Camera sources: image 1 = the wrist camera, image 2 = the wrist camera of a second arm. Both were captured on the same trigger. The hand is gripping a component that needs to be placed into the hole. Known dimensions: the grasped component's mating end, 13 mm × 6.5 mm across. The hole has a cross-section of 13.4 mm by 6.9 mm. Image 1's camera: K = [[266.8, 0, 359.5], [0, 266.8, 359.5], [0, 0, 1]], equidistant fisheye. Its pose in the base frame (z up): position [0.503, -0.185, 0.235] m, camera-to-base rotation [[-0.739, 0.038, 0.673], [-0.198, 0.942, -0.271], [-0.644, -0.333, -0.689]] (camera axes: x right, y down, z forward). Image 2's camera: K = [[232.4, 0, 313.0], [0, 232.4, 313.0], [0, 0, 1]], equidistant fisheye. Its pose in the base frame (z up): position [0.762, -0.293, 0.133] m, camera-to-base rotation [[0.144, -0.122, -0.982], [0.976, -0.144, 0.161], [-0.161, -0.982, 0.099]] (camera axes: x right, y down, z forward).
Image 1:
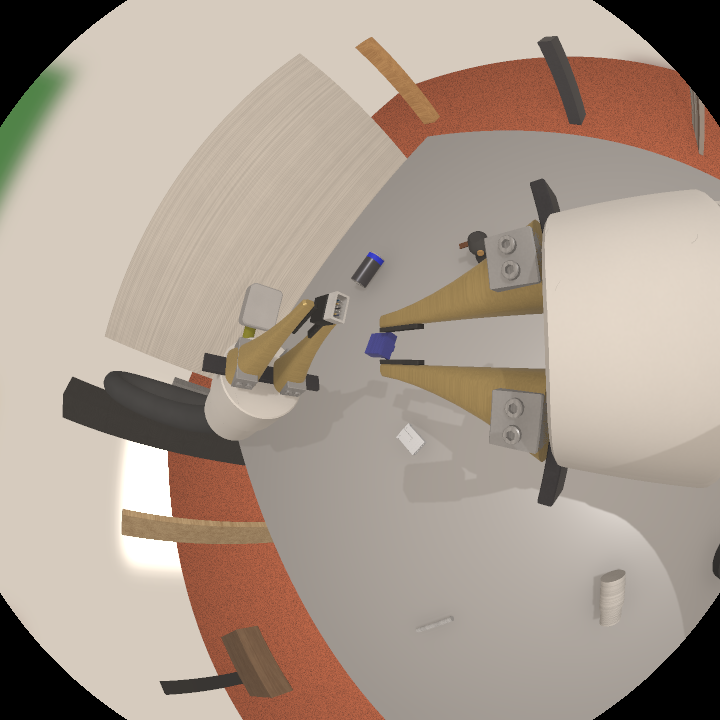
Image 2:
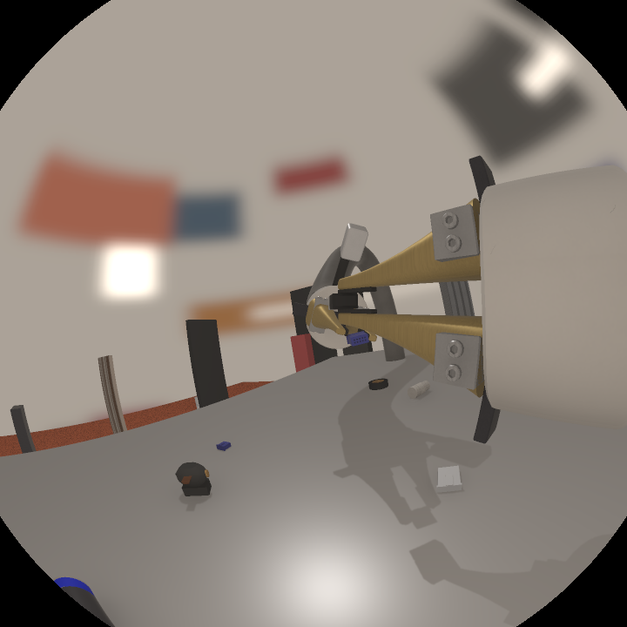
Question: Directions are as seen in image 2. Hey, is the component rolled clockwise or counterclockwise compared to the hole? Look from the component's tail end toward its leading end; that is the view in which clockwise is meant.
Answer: Clockwise

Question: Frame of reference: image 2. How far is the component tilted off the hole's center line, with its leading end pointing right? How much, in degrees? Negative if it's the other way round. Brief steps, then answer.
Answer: Leading end at (360, 340)
10 mm back along its center line: (357, 338)
If it were straight, that would be at (356, 338)
The difference has a component of 0.3 px right
At about 1.27 px/mm, that's 0.3 / 1.27 = 0.2 mm
Its tail end leans asin(0.2 / 10) = 1° that way, so its leading end points left
=> -1

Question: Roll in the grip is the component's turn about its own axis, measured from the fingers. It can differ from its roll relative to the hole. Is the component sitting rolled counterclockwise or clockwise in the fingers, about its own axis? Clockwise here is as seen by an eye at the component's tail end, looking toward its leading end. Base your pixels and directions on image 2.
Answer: Clockwise

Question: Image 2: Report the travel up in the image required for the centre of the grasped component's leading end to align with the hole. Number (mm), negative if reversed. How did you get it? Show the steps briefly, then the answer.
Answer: Leading end at (360, 340), hole at (339, 302)
Gap along the axis ≈ 0.4 mm
Pushed straight in, it lands at (360, 340)
Its miss has a component of 37.3 px down in the image
Scale that way ≈ 1.41 px/mm
Offset = 37.3 / 1.41 = 26.5 mm
=> +26.5

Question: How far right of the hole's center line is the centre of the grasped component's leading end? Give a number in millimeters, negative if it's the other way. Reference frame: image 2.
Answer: +15.3

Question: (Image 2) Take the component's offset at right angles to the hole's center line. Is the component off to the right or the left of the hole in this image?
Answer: The right
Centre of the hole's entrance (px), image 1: (340, 307)
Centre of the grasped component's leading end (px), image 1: (371, 345)
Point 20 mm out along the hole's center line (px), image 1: (364, 302)
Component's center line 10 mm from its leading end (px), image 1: (383, 345)
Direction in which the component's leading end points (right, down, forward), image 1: [-0.62, -0.04, 0.79]
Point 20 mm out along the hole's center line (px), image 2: (335, 304)
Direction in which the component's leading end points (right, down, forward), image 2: [0.03, 0.03, -1.00]
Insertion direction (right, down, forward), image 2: [0.05, -0.01, -1.00]
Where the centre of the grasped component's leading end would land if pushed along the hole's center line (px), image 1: (371, 345)
